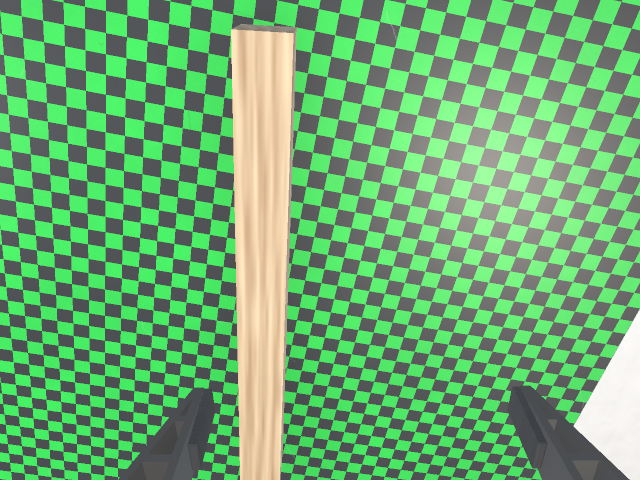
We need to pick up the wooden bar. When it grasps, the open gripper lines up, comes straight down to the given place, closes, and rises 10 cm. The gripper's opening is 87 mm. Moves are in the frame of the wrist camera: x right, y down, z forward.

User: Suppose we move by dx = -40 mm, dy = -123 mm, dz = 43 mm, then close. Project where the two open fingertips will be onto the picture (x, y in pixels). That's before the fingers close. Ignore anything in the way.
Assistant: (131, 39) and (360, 36)

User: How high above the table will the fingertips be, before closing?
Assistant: 8 mm

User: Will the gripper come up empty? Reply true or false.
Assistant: false

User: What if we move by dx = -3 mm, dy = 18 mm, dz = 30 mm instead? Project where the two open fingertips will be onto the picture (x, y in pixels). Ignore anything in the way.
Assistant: (224, 423) and (471, 422)

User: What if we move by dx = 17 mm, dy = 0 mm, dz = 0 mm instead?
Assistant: (271, 399) and (567, 397)
